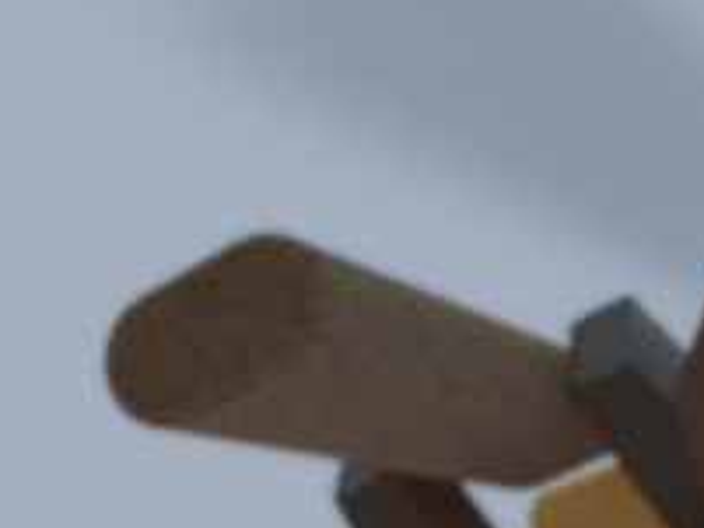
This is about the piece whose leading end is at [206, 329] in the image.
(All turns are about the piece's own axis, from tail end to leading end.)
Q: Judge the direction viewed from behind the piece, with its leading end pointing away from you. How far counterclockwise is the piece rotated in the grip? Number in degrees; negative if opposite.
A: -1
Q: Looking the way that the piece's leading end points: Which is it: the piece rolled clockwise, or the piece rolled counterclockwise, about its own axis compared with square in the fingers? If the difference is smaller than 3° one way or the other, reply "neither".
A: neither
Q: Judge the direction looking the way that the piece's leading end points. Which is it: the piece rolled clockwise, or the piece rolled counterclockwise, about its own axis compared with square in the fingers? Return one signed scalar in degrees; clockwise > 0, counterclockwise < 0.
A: +1
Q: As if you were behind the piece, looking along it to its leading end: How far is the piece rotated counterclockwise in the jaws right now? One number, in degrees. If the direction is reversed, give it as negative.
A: -1
